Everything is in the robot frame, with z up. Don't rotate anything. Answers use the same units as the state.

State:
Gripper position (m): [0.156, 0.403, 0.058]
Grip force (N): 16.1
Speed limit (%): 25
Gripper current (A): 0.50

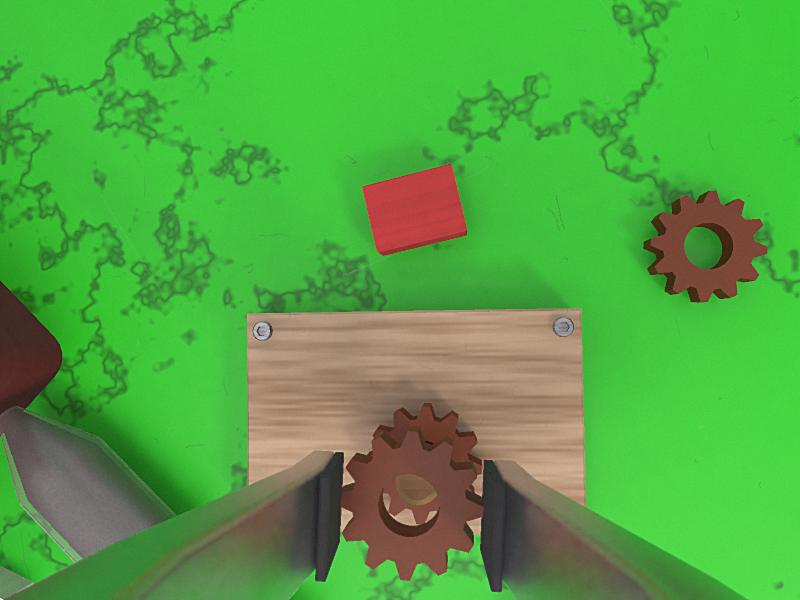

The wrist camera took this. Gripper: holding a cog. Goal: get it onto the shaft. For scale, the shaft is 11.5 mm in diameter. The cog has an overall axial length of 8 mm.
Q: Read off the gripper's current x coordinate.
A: 0.156
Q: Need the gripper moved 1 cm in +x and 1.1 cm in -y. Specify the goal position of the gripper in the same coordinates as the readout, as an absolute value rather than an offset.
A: [0.166, 0.392, 0.058]
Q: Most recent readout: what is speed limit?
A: 25%
